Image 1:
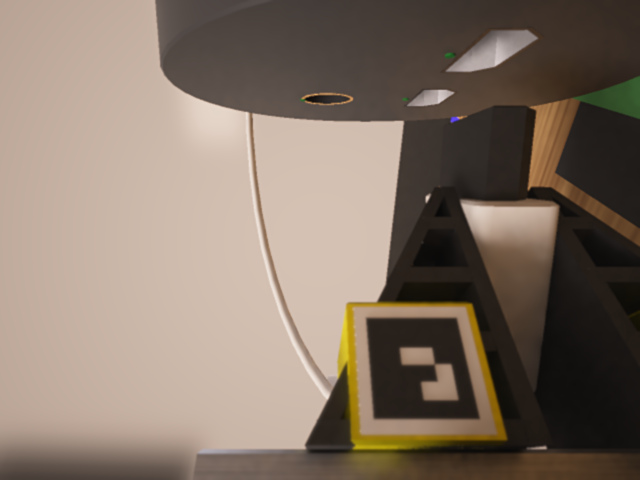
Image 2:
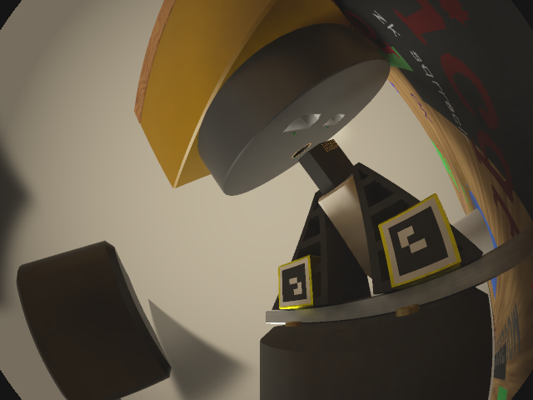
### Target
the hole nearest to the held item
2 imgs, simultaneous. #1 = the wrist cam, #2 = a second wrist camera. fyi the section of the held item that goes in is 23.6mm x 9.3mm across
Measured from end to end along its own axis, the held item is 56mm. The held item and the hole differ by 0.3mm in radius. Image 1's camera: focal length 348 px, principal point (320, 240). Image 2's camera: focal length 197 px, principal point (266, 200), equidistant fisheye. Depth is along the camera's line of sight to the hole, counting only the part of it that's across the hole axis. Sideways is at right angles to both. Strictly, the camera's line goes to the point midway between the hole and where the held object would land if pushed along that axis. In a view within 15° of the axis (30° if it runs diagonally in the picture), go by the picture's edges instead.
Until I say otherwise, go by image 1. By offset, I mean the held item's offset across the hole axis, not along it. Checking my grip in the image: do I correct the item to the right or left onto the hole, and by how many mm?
Left, 1 mm

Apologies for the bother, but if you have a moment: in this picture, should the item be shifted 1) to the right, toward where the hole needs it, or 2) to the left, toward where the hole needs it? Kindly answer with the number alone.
2

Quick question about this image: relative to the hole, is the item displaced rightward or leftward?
It's displaced rightward.

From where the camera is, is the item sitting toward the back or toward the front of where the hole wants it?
front

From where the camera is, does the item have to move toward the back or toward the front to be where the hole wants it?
back

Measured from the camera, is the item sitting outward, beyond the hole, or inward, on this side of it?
Inward
